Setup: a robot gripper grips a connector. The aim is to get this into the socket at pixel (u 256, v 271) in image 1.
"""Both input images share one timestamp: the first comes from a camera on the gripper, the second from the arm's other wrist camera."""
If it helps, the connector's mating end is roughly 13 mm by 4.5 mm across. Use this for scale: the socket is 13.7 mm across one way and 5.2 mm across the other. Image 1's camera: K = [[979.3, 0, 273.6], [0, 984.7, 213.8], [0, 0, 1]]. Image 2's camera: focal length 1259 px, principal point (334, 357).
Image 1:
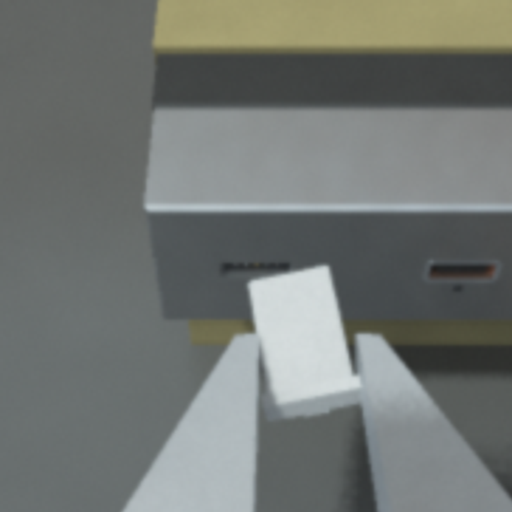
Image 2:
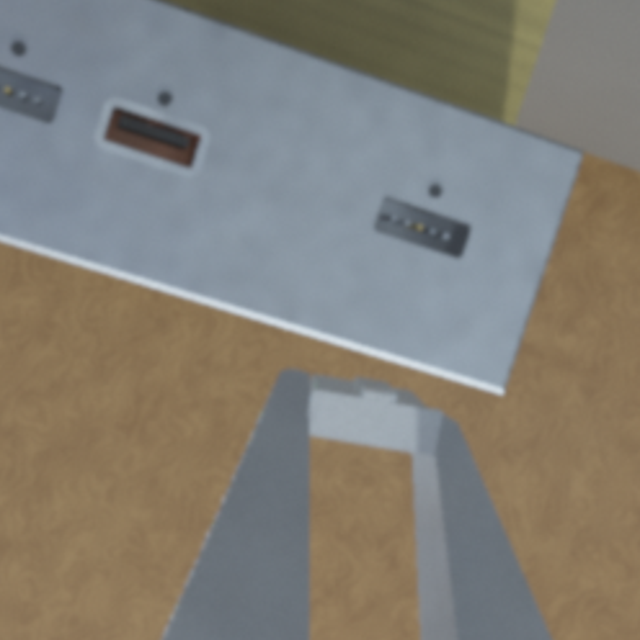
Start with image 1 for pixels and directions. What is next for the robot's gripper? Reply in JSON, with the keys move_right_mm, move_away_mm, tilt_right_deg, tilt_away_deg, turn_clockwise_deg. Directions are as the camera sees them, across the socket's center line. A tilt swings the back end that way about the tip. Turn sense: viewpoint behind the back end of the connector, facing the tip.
{"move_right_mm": -5.9, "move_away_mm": 24.1, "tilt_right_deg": -9, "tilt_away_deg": 0, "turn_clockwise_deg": 8}

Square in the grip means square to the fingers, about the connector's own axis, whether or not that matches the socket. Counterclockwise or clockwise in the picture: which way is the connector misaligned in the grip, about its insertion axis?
counterclockwise

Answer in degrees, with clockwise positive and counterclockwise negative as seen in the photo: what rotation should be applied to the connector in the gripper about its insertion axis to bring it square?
+8°
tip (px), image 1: (289, 280)
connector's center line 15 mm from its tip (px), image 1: (305, 361)
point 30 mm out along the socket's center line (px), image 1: (254, 414)
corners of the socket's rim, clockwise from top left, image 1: (219, 263), (292, 263), (291, 279), (220, 279)
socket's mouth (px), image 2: (422, 227)
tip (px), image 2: (359, 399)
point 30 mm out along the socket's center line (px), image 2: (489, 236)
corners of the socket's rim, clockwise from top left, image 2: (383, 194), (472, 225), (461, 260), (372, 230)
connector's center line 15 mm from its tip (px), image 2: (368, 414)
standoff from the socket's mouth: 18.6 mm
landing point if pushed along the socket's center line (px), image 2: (331, 377)
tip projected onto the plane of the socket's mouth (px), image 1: (288, 190)

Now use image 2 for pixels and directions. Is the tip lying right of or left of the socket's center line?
left

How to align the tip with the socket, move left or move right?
right
